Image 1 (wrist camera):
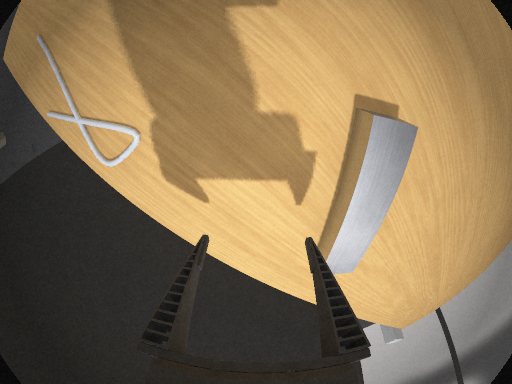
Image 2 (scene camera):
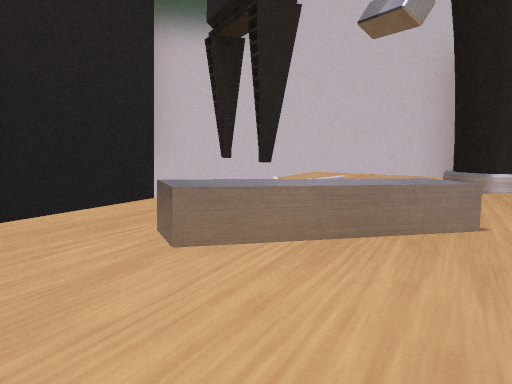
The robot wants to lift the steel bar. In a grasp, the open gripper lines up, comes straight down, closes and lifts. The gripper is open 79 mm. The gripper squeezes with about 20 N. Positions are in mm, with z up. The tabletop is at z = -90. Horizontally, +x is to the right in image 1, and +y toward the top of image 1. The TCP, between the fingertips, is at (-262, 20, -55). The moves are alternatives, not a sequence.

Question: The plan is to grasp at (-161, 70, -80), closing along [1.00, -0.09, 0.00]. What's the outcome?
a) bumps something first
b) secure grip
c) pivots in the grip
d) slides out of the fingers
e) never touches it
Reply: c

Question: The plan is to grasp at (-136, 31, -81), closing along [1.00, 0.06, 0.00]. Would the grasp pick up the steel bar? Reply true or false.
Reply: false
